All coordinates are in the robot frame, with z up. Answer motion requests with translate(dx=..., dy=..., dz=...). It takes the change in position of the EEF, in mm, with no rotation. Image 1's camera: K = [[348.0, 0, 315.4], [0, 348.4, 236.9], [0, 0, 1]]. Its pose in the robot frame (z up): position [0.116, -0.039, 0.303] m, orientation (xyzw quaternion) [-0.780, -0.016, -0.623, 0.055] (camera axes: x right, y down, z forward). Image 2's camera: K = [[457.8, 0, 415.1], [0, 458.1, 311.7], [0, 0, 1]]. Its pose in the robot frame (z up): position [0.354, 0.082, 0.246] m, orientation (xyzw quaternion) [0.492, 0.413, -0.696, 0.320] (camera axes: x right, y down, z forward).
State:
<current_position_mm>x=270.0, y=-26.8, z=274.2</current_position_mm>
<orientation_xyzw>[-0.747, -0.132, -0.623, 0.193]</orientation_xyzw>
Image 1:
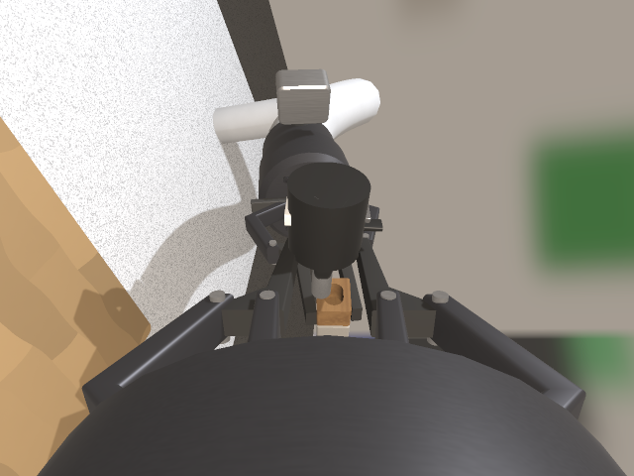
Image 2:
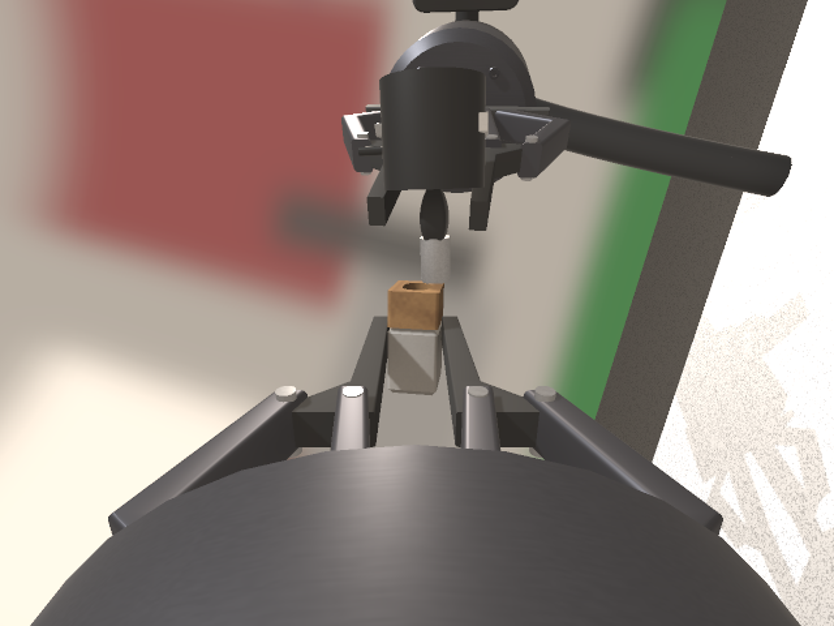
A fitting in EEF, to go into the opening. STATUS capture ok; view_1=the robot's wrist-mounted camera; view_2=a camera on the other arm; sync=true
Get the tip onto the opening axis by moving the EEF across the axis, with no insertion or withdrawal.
translate(dx=0.6, dy=-1.1, dz=6.1)
